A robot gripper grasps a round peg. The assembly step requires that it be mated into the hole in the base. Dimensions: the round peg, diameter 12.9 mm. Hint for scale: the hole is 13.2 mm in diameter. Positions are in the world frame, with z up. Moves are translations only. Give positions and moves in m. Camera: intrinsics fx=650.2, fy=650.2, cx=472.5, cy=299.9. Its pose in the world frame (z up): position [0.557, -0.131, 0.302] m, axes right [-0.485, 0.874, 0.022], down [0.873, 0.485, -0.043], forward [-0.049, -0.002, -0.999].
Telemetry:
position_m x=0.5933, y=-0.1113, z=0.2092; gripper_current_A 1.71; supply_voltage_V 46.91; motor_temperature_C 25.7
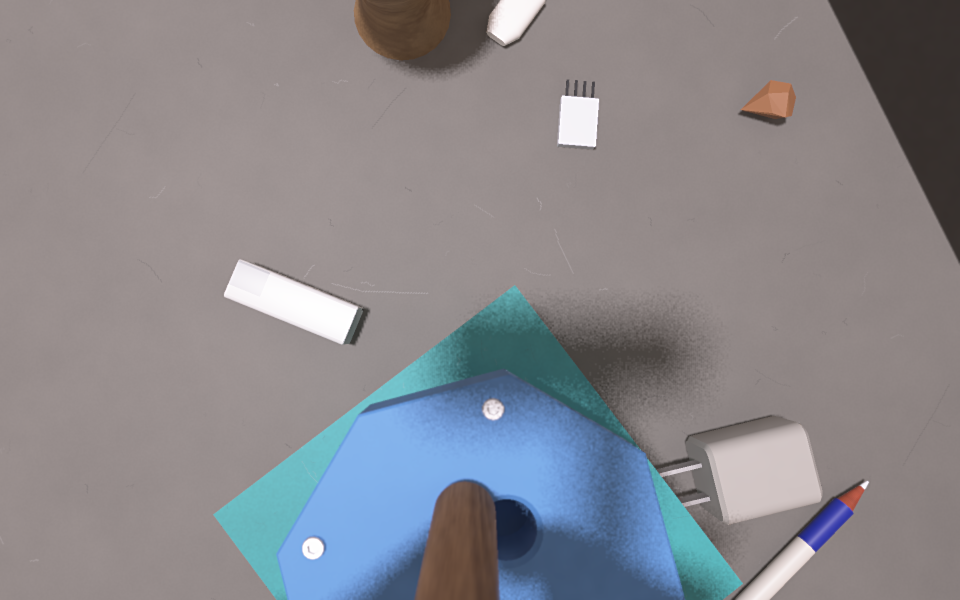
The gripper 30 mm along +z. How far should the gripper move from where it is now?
x=0.0000, y=0.0000, z=0.0300
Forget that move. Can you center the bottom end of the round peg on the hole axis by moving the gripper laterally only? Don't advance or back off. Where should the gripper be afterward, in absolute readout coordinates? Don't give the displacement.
x=0.5932, y=-0.1009, z=0.2092
